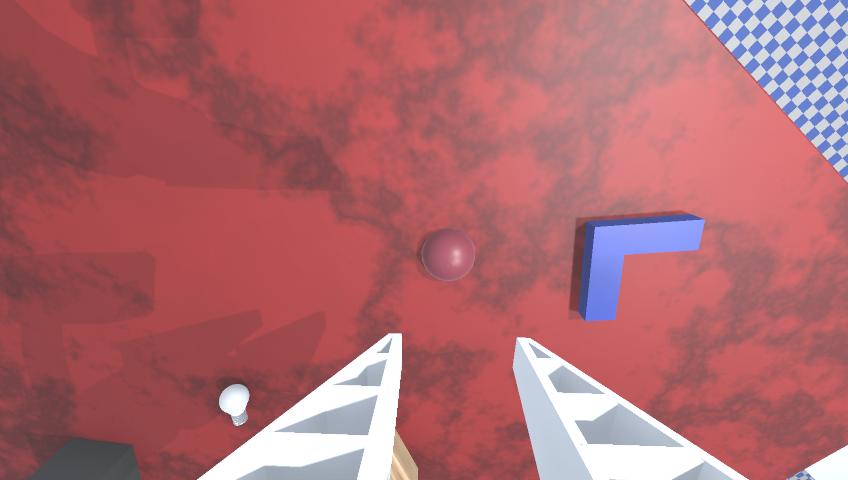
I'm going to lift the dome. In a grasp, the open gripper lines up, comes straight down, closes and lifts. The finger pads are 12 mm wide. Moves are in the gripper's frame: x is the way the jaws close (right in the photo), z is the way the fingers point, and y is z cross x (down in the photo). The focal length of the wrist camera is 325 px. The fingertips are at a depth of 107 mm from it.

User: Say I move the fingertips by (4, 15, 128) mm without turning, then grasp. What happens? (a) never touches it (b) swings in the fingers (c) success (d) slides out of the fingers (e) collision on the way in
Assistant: d
